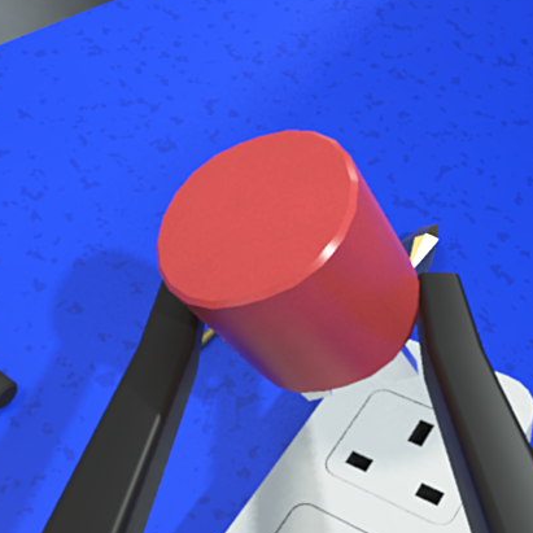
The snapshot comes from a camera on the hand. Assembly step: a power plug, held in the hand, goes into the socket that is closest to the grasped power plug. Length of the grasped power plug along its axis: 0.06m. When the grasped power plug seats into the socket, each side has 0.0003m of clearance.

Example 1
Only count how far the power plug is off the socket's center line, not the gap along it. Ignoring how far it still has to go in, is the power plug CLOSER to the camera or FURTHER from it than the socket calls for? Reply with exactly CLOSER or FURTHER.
FURTHER
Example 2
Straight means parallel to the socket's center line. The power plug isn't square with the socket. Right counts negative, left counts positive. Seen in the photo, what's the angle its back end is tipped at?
17°
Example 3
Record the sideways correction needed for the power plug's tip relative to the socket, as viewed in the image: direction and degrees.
Left, 17°
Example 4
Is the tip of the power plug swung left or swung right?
It's swung right.
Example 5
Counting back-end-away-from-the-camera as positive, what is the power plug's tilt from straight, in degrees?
-13 degrees
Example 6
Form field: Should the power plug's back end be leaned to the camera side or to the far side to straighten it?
The back end should be leaned 13° to the far side.
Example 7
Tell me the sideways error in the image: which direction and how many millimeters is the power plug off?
Left, 11 mm
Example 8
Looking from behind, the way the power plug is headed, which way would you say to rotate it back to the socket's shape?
Clockwise.
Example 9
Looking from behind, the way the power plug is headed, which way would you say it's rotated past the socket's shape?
Counterclockwise.
